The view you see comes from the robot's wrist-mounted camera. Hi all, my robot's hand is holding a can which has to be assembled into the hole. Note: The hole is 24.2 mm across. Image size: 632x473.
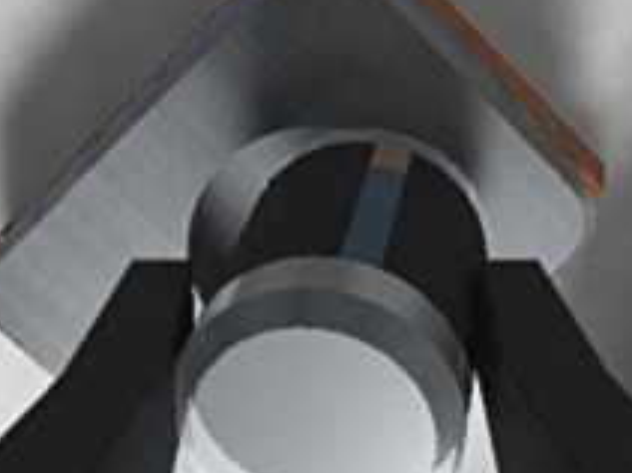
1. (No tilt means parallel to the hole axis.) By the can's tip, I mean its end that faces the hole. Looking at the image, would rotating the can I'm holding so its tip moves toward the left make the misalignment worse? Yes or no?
No

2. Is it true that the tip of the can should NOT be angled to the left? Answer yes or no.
no

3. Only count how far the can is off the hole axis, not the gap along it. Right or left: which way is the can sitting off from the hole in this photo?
right

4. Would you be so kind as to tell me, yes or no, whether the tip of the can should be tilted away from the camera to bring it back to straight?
Yes

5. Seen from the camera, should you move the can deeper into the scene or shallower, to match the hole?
Deeper

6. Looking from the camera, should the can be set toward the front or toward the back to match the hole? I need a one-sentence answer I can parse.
It should be set toward the back.

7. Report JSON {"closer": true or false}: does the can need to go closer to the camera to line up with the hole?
{"closer": false}
